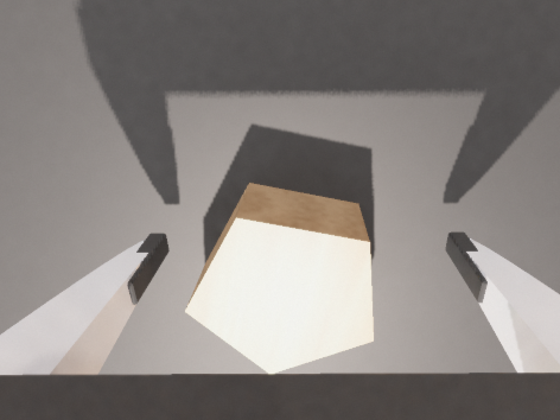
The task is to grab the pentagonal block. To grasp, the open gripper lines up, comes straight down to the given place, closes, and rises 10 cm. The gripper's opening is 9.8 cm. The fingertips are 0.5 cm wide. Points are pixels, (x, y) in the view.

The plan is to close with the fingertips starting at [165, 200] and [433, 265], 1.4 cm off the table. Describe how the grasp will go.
It's held firmly, and lifts cleanly.
